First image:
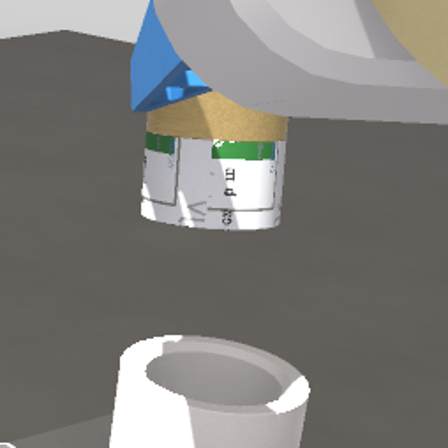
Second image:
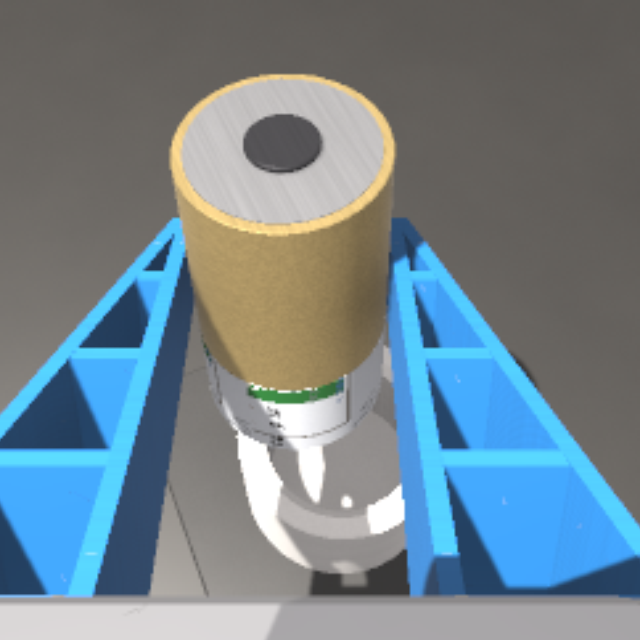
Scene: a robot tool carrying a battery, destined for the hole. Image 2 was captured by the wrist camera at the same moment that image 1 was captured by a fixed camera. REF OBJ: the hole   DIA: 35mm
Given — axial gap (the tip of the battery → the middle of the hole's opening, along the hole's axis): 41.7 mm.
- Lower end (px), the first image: (209, 219)
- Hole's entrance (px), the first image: (214, 372)
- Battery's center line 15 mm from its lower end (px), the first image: (214, 156)
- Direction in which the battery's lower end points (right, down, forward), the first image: [-0.05, 0.99, 0.15]
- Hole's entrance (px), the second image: (341, 431)
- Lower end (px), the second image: (296, 371)
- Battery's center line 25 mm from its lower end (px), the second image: (291, 293)
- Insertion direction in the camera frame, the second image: [0.00, 0.56, 0.83]
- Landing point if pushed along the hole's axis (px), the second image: (300, 446)
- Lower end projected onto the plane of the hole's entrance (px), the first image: (185, 378)

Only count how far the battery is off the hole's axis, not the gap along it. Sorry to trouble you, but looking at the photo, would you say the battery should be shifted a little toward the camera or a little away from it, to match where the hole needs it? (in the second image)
away

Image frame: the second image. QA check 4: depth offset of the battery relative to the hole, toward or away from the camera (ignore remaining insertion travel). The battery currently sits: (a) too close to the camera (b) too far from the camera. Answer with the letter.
a

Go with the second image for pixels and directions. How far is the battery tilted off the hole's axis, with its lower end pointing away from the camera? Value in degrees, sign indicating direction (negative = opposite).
-8.5

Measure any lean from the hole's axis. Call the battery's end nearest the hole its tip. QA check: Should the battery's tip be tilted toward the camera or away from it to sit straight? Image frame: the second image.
The tip should be tilted 8.5° away from the camera.

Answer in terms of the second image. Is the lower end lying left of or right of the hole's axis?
Left

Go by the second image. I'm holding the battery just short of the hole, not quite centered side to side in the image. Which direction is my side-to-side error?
Leftward.

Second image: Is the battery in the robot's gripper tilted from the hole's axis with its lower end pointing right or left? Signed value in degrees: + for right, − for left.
0.5

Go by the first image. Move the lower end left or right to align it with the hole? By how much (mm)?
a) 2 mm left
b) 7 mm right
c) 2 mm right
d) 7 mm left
b

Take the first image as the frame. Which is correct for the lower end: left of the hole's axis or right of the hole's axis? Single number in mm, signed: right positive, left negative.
-7
